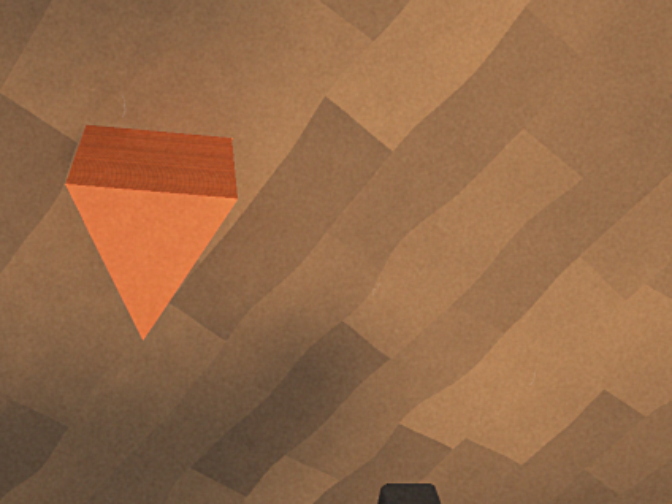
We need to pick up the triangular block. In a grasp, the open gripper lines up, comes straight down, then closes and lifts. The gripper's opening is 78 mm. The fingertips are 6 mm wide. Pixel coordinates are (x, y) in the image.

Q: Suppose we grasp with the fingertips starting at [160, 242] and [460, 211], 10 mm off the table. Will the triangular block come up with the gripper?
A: No
